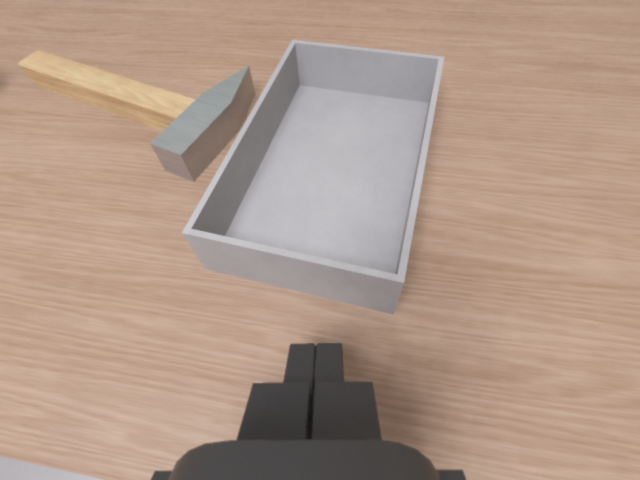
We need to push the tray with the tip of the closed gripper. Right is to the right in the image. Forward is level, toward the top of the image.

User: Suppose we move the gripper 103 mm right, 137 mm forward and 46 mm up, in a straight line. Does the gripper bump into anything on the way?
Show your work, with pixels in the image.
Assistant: Path of the gripper's tip: (316, 350) to (492, 86)
Height above the table: 37 mm to 83 mm
Nothing is in the way.
Answer: No

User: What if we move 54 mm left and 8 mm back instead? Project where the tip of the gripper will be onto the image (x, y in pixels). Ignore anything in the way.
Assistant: (205, 369)

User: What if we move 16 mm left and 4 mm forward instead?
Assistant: (283, 342)

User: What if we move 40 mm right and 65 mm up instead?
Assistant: (424, 293)
